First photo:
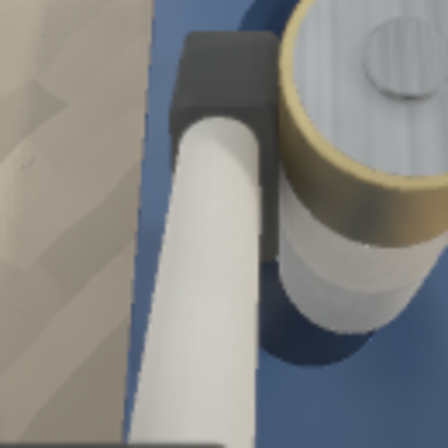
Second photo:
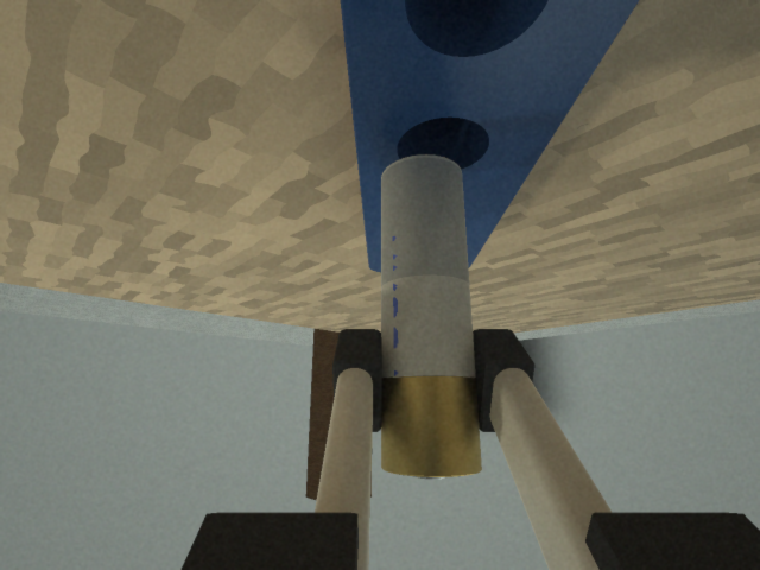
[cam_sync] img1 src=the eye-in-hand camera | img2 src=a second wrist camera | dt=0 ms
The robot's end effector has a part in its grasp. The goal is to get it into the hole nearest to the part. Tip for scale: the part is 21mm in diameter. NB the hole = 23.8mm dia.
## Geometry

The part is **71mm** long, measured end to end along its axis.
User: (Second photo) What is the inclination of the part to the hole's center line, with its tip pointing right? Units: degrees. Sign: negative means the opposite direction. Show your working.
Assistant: Tip at [421, 177]
50 mm back along its center line: [427, 372]
If it were straight, that would be at [427, 372]
The difference has a component of 0.0 px right
At about 4.46 px/mm, that's 0.0 / 4.46 = 0.0 mm
Its rear end leans asin(0.0 / 50) = 0° that way
Answer: 0
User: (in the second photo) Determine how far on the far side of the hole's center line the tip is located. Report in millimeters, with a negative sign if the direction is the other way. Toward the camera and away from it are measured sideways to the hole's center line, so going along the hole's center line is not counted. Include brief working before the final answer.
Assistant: Tip at [421, 177], hole at [442, 148]
Gap along the axis ≈ 7.3 mm
Pushed straight in, it lands at [420, 153]
Its miss has a component of 2.8 px to the far side
Scale that way ≈ 2.28 px/mm
Offset = 2.8 / 2.28 = 1.2 mm
Answer: +1.2
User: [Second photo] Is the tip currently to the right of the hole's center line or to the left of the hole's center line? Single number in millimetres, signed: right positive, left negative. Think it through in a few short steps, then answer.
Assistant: Tip at [421, 177], hole at [442, 148]
Gap along the axis ≈ 7.3 mm
Pushed straight in, it lands at [420, 153]
Its miss has a component of 22.1 px left
Scale that way ≈ 3.83 px/mm
Offset = 22.1 / 3.83 = 5.8 mm
Answer: -5.8
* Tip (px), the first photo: [348, 257]
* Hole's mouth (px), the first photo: [309, 281]
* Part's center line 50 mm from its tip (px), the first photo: [382, 144]
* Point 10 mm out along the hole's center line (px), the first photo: [312, 267]
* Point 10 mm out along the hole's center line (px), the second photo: [444, 182]
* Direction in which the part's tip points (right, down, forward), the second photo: [0.00, -0.96, 0.29]
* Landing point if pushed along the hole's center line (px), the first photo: [345, 267]
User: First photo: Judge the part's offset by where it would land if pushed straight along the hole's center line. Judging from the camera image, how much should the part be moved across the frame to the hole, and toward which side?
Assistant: 5.5 mm toward the left
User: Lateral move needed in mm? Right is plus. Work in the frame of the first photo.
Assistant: -5.5 mm
